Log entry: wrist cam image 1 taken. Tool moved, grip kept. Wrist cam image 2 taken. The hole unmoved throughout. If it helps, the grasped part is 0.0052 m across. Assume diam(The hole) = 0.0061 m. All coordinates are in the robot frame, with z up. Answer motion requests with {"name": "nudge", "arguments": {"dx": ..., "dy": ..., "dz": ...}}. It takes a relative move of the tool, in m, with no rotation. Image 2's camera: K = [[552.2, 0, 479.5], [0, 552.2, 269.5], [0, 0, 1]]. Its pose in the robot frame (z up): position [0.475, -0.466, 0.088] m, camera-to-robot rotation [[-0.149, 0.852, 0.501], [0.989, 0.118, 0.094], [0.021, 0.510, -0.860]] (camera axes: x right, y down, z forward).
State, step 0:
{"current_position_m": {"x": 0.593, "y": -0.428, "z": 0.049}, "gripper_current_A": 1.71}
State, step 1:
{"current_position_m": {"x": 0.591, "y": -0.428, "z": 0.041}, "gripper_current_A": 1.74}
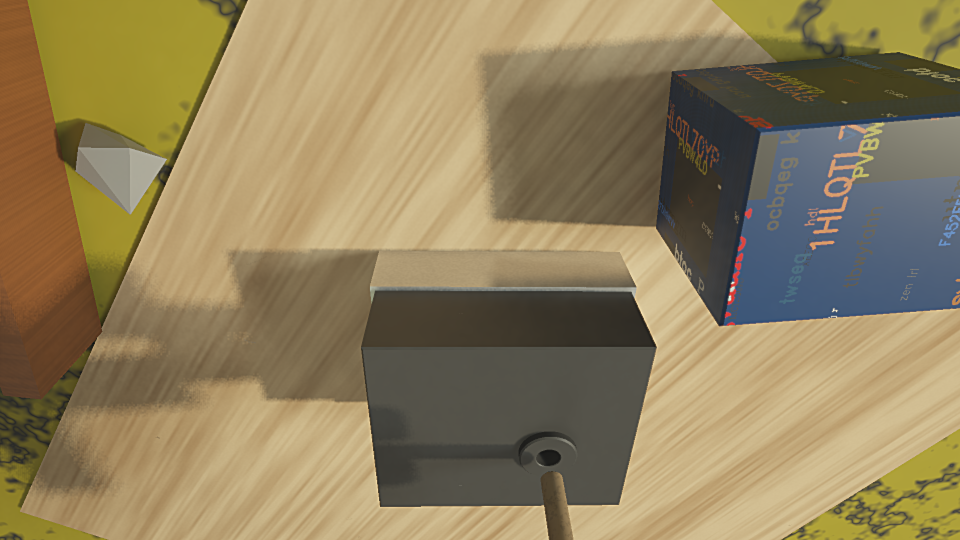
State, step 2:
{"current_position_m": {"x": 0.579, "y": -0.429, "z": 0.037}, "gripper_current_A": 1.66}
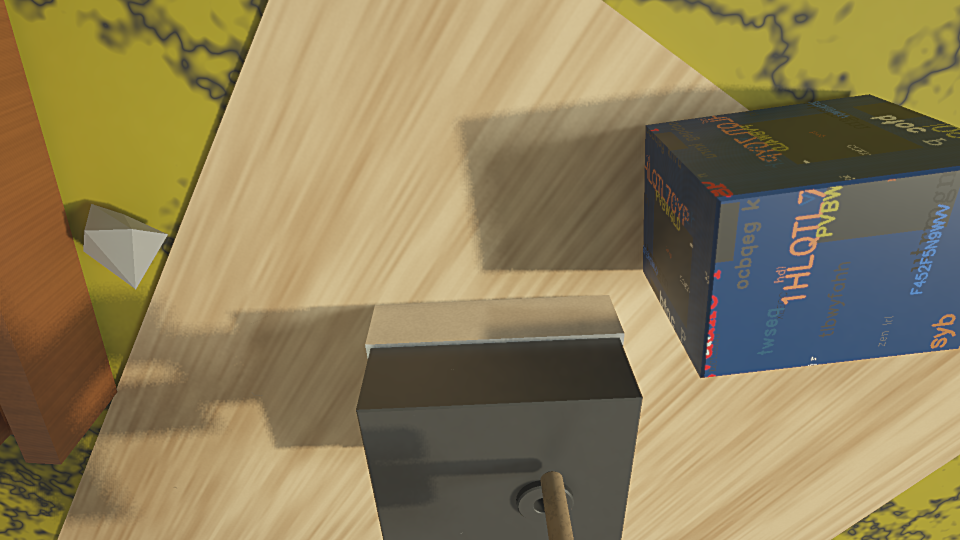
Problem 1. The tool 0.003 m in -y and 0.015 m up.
{"name": "nudge", "arguments": {"dx": 0.000, "dy": -0.003, "dz": 0.015}}
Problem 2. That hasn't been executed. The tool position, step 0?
{"x": 0.593, "y": -0.428, "z": 0.049}
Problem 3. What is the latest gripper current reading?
1.66 A
